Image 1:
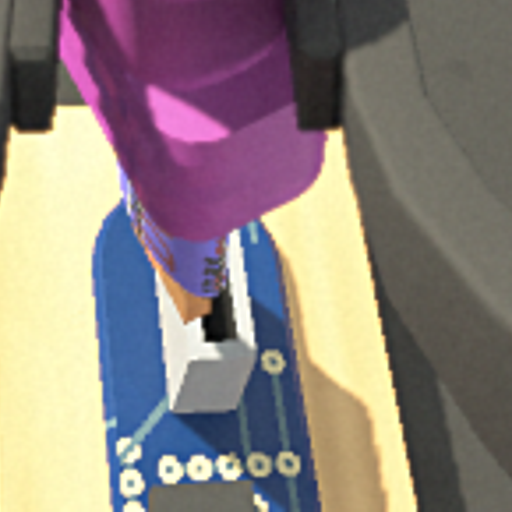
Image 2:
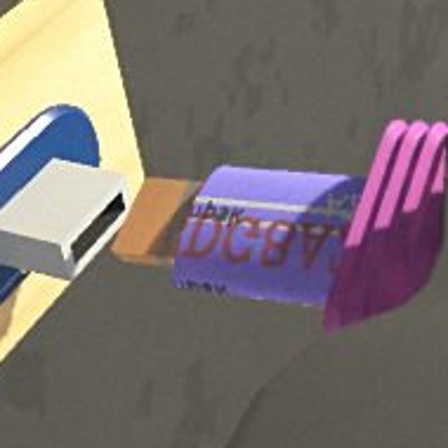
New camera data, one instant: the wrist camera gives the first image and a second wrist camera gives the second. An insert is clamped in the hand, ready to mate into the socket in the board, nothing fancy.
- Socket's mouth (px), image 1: (213, 282)
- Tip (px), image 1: (170, 270)
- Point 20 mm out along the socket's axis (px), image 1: (259, 149)
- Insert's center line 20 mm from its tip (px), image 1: (171, 130)
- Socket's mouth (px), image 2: (98, 226)
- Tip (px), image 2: (132, 218)
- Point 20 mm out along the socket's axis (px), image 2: (265, 266)
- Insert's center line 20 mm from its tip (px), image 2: (303, 236)
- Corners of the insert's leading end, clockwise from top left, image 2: (144, 179), (153, 188), (120, 258), (110, 249)
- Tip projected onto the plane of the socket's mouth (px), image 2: (78, 205)
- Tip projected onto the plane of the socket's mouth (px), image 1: (157, 311)

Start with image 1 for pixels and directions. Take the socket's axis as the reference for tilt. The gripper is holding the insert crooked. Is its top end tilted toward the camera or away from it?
toward

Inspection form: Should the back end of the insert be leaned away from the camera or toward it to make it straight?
The back end should be leaned 4° away from the camera.

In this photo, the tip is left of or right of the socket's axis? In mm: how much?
3 mm left

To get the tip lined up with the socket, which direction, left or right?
Right

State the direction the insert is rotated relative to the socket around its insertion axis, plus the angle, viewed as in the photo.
counterclockwise, 21°

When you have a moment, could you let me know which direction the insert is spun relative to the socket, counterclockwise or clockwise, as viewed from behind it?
Counterclockwise

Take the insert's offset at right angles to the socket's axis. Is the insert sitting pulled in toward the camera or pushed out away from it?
Pulled in toward the camera, 4 mm.

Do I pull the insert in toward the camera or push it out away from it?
Push it out away from the camera, 4 mm.

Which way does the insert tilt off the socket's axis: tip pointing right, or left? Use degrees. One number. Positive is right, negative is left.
8

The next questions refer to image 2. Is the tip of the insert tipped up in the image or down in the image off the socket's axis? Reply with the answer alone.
Down
